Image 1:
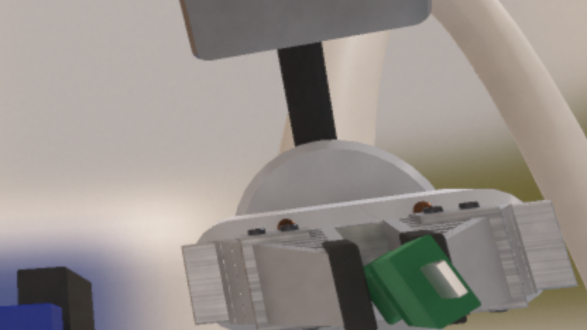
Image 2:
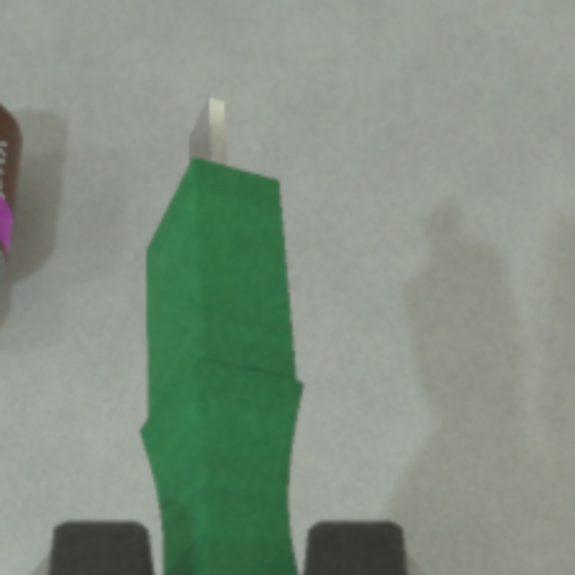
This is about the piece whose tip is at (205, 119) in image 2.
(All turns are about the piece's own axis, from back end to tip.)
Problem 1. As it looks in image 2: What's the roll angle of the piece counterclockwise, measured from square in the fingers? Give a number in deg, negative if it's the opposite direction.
-23
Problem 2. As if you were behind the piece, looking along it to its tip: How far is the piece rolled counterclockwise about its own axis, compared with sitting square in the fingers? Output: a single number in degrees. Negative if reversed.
-23
